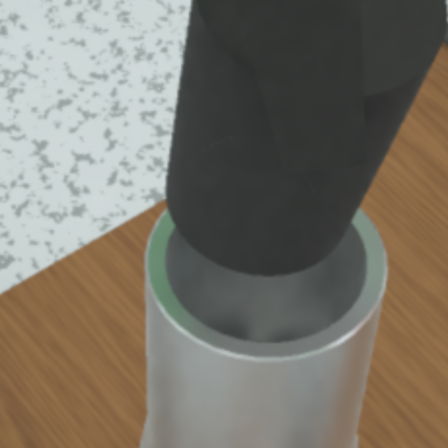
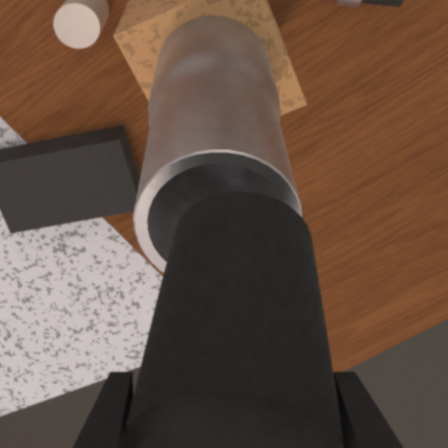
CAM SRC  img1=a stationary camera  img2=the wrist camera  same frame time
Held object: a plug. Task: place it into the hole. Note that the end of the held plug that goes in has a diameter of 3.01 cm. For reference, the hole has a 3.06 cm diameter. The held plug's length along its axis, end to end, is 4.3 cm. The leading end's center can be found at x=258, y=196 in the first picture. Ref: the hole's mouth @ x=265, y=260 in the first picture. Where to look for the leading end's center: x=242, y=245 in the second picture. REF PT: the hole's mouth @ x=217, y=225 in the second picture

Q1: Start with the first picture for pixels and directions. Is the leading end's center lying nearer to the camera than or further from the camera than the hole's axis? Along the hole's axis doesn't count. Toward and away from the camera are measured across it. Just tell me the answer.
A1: further
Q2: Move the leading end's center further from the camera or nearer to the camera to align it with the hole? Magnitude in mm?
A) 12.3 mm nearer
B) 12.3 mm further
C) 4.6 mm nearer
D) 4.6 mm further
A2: C
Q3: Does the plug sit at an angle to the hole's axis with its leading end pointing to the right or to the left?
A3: left
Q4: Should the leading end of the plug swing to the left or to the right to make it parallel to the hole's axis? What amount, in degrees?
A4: 8° right
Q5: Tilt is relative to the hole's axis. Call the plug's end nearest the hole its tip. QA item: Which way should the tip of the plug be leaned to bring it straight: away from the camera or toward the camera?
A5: The tip should be leaned 4° toward the camera.
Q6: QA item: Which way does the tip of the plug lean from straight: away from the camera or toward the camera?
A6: The tip leans 4° away from the camera.
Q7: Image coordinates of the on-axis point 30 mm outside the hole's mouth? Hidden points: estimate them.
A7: x=277, y=123
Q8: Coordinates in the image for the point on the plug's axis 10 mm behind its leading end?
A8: x=271, y=156
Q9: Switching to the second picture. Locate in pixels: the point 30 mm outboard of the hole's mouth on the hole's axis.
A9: x=221, y=325
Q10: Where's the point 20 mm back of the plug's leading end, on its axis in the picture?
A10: x=238, y=326
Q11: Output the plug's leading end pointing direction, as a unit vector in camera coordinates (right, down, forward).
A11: [0.08, -0.58, 0.81]
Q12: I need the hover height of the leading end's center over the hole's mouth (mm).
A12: 9.2
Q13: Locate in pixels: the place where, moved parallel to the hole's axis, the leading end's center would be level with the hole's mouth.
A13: x=239, y=219
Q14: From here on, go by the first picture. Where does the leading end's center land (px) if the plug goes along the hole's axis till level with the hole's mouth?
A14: x=255, y=235
